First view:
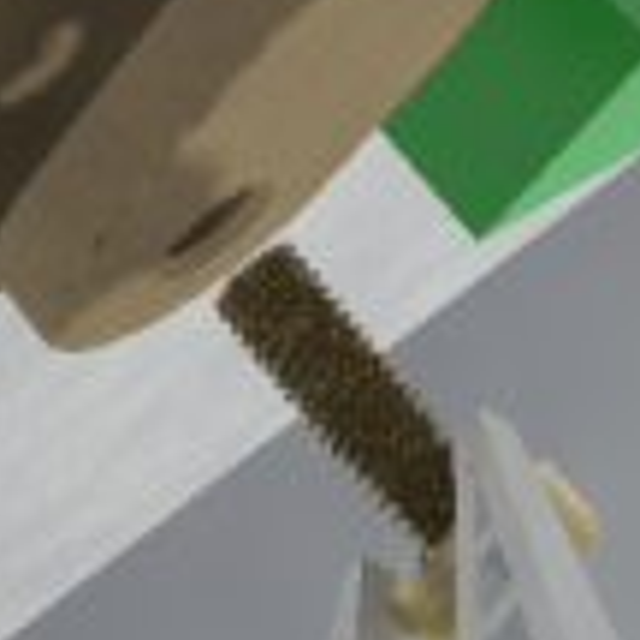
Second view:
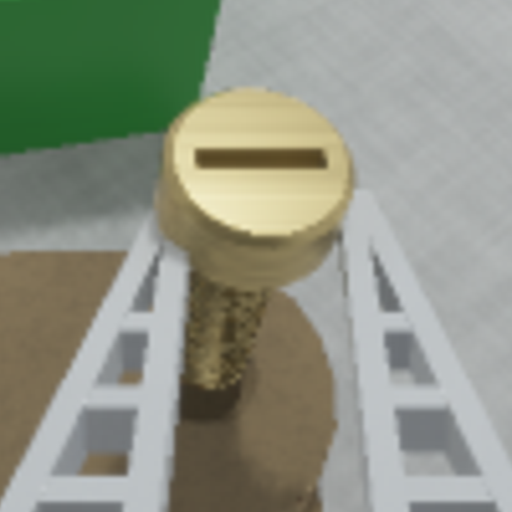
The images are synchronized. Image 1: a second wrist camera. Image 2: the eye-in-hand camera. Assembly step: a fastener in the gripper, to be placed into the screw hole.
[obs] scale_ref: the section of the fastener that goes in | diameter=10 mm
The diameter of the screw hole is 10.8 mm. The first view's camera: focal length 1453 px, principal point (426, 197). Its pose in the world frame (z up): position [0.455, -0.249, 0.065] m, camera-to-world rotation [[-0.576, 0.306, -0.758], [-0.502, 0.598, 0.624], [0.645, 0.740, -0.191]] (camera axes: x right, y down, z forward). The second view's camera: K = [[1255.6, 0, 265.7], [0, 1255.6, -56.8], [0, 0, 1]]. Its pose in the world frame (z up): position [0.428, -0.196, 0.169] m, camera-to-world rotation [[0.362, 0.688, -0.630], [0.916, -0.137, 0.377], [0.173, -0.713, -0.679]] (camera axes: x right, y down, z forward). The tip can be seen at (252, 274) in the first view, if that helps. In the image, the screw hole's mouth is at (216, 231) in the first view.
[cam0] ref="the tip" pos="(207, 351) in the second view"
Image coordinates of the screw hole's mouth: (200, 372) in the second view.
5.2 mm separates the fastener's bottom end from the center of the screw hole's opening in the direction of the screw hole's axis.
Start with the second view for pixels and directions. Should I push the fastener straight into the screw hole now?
Yes. It's lined up and straight, so push it straight in.
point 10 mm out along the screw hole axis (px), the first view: (284, 314)
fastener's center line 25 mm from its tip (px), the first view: (428, 488)
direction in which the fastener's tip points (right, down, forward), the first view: [-0.65, -0.74, 0.19]
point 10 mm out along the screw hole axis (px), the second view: (213, 330)
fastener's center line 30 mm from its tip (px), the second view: (248, 204)
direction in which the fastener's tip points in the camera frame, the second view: [-0.17, 0.71, 0.68]
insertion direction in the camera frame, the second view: [-0.17, 0.71, 0.68]
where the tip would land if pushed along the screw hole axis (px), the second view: (201, 372)
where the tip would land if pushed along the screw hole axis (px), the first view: (216, 231)

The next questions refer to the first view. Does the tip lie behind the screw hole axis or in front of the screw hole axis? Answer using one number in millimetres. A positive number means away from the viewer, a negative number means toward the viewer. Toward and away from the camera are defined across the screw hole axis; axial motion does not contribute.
0.0

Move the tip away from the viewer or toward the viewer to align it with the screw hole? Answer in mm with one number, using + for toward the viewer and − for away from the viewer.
0.0
